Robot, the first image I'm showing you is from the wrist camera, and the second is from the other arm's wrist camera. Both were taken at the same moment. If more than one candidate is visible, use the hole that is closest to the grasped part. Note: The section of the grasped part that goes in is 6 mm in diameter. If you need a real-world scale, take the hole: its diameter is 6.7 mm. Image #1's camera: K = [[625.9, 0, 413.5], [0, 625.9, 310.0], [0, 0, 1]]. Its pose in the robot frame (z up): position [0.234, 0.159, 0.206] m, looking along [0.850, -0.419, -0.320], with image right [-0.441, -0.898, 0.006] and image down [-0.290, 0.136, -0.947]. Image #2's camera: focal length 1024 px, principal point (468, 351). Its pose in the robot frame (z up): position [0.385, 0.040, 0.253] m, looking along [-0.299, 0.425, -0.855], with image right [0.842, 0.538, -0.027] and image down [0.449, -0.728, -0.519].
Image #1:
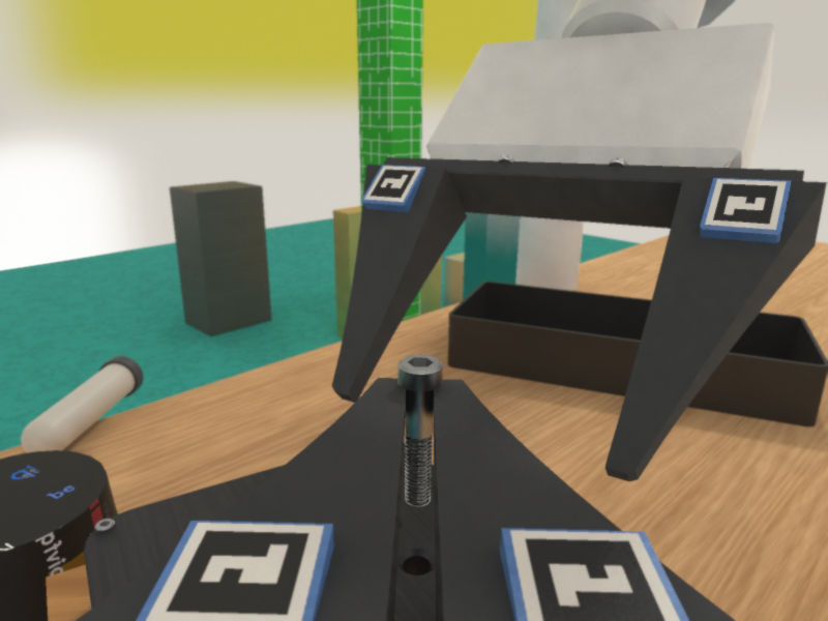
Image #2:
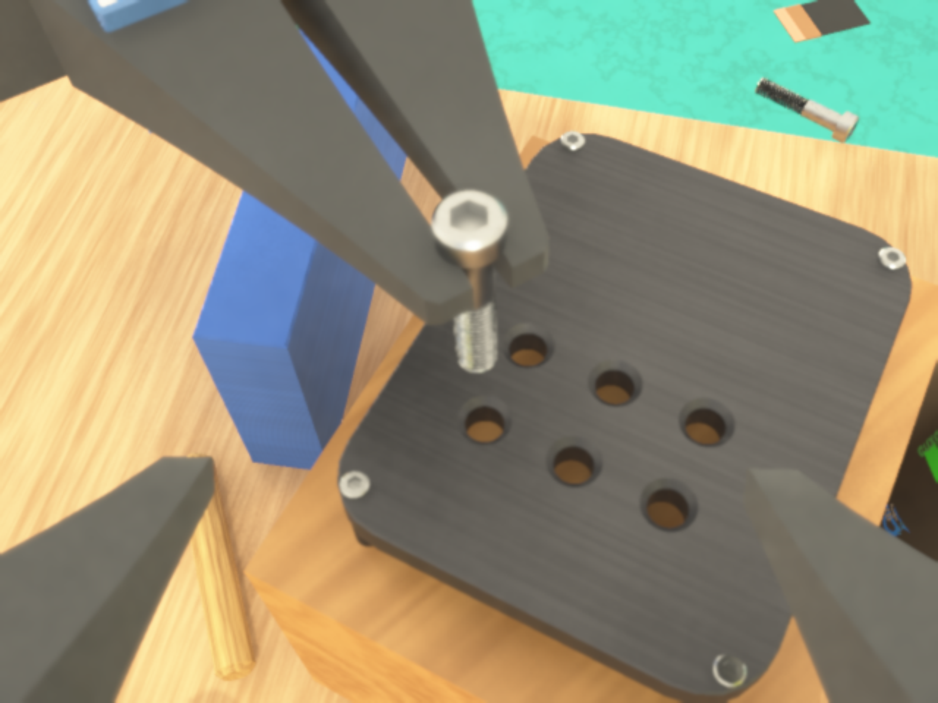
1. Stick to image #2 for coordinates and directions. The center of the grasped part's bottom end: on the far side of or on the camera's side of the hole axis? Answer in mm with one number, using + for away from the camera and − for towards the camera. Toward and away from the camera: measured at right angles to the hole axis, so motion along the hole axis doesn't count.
1.4
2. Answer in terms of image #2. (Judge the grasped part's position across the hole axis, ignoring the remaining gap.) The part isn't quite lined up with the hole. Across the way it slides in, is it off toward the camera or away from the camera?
away
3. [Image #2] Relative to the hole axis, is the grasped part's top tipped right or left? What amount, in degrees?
left, 0.6°
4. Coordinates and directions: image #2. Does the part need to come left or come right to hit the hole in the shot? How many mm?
Right, 0.8 mm
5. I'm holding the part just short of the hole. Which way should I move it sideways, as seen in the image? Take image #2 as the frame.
Right.
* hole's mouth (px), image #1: (416, 561)
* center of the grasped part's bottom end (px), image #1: (417, 499)
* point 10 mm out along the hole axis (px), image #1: (417, 525)
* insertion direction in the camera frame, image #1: [-0.01, 0.95, 0.32]
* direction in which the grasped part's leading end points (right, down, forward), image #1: [-0.02, 0.95, 0.33]
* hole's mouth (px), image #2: (484, 420)
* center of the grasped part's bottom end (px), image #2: (477, 356)
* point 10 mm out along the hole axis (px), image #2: (483, 390)
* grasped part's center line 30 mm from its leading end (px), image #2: (469, 233)
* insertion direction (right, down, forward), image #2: [0.03, 0.52, 0.85]
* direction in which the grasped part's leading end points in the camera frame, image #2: [0.04, 0.52, 0.85]
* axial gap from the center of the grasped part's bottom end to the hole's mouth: 18.1 mm
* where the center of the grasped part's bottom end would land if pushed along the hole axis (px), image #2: (479, 413)
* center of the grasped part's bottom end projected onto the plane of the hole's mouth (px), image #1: (416, 566)
